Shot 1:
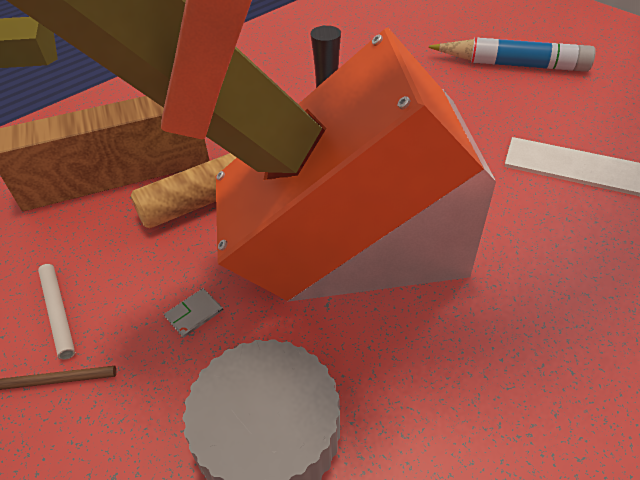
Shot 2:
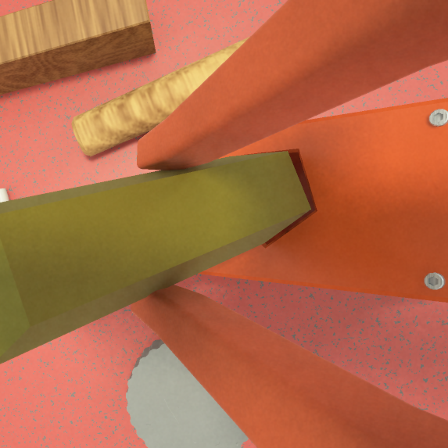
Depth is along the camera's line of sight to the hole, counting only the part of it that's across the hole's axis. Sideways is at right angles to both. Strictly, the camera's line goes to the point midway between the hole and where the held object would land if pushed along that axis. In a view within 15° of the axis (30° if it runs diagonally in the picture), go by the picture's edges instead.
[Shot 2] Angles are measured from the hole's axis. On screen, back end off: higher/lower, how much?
Lower, 11.5°
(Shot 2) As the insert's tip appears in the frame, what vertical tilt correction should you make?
Tip tilted down
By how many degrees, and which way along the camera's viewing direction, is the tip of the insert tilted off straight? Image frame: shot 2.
8.1° away from the camera
